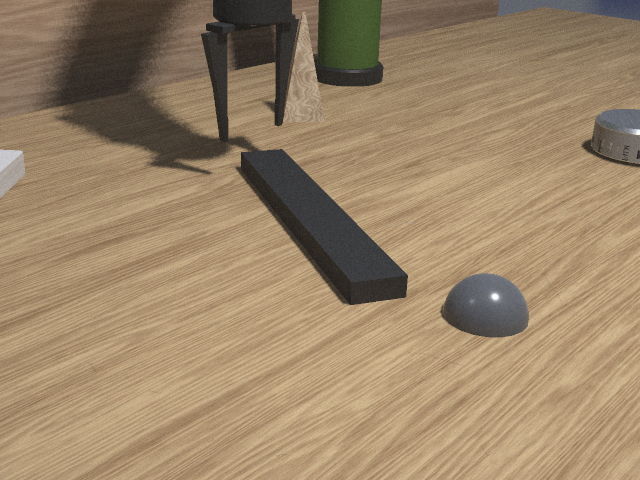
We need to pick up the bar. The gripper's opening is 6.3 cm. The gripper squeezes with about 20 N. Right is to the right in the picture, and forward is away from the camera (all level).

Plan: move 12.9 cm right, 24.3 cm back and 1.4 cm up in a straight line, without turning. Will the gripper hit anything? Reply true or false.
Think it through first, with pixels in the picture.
Path of the gripper's tip: (252, 132) to (435, 233)
Height above the table: 3.3 cm to 4.7 cm
Nothing is in the way.
Answer: false
